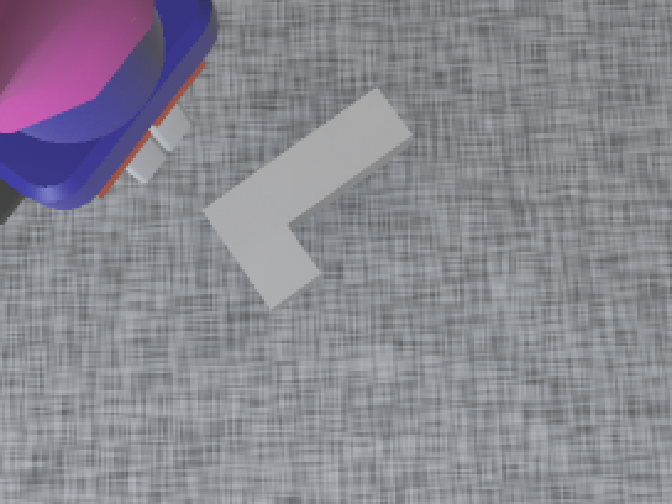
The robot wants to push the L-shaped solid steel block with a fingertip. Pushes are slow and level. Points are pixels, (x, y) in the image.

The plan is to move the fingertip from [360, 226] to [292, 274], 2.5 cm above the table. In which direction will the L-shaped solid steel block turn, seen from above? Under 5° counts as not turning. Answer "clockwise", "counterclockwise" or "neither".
clockwise
